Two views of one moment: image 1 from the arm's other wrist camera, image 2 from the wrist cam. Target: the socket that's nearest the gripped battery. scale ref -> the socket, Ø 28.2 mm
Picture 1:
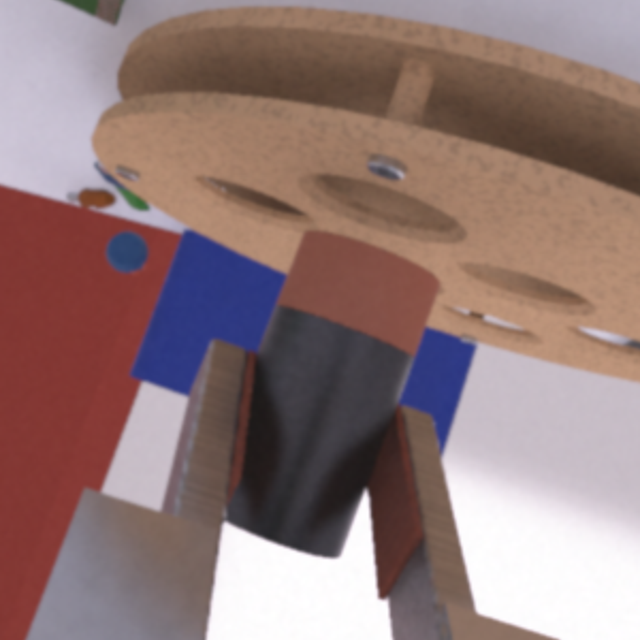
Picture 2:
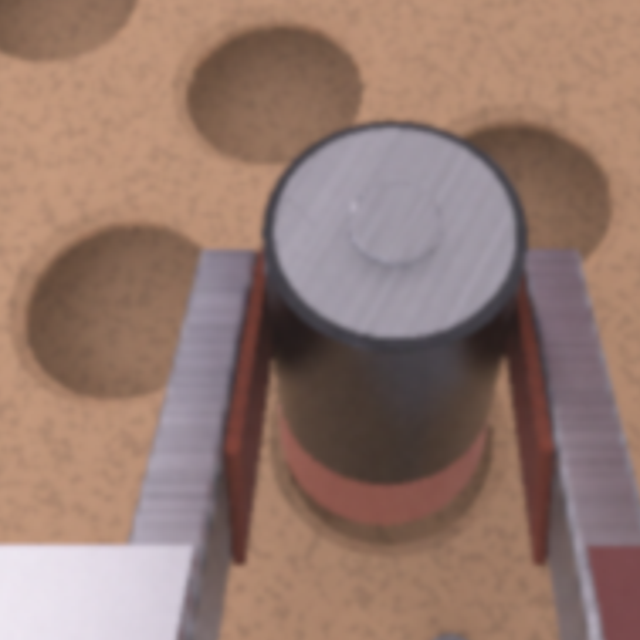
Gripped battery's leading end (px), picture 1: [372, 257]
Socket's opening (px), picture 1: [381, 210]
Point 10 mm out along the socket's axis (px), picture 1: [363, 262]
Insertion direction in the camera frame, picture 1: [0.33, -0.93, 0.15]
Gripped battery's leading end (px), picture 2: [382, 424]
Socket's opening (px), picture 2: [389, 434]
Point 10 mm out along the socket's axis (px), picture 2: [388, 406]
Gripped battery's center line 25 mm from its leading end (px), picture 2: [388, 339]
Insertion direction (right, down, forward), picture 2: [0.00, 0.57, 0.82]
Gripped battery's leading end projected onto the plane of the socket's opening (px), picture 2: [382, 449]
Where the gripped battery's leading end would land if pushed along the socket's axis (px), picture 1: [388, 210]
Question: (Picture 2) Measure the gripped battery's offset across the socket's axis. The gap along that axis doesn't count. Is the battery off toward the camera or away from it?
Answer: toward
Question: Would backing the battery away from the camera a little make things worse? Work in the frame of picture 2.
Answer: No
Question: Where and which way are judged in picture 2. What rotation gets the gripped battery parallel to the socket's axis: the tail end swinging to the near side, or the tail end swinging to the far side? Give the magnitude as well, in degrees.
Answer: 1° to the near side
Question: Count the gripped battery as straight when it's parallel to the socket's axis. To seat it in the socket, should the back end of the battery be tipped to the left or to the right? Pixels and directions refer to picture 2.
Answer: left
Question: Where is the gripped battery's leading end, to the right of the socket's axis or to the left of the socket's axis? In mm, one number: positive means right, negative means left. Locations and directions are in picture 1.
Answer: 1.2
